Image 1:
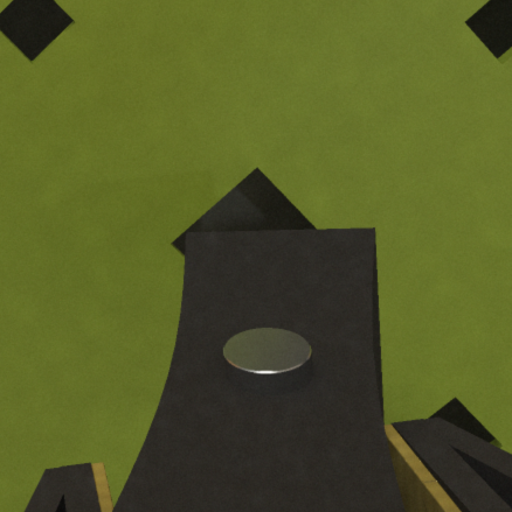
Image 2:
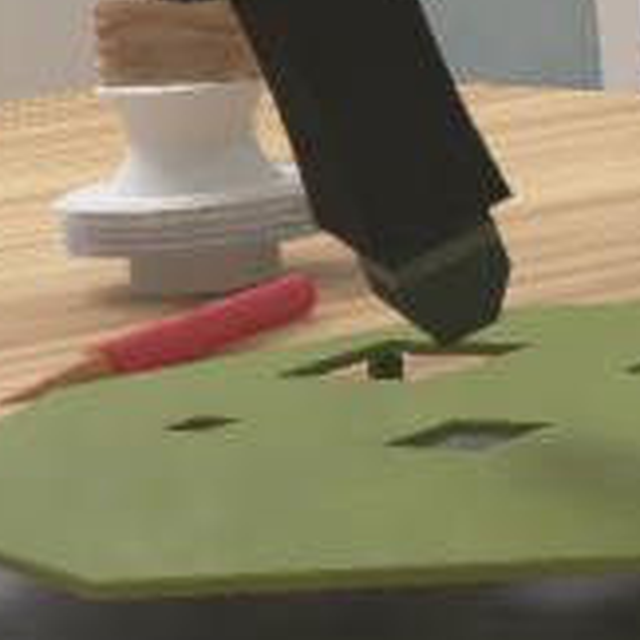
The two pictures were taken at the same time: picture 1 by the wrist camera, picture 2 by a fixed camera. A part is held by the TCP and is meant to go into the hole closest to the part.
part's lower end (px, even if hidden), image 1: [289, 263]
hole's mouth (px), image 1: [251, 244]
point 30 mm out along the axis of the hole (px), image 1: [332, 343]
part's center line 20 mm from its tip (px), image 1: [284, 355]
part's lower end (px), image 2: [462, 328]
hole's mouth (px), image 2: [467, 434]
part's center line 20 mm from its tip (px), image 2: [399, 180]
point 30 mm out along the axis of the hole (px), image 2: [443, 186]
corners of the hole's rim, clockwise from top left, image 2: [378, 446], [454, 419], [554, 423], [480, 450]
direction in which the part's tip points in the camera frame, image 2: [0.31, 0.88, 0.35]
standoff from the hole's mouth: 12.5 mm
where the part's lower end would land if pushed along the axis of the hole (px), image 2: [472, 430]
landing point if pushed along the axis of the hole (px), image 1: [259, 229]

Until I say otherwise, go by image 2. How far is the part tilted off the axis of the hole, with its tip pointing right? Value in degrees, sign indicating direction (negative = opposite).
16.3

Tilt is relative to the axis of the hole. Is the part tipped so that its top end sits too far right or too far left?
left

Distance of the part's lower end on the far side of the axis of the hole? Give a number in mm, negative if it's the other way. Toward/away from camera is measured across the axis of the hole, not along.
2.1

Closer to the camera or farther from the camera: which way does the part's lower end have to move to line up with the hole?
closer

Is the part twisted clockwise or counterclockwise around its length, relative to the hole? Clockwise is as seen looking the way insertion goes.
clockwise

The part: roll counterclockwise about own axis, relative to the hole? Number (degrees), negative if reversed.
-35.5

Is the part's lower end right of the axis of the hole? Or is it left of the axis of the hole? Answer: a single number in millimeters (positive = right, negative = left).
0.7

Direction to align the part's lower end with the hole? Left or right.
left

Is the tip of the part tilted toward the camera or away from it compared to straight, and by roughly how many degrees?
Away from the camera, 10.5°

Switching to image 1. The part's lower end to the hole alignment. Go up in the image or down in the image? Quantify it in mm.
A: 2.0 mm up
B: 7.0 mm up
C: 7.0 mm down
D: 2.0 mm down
D

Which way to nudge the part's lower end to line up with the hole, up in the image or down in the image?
down
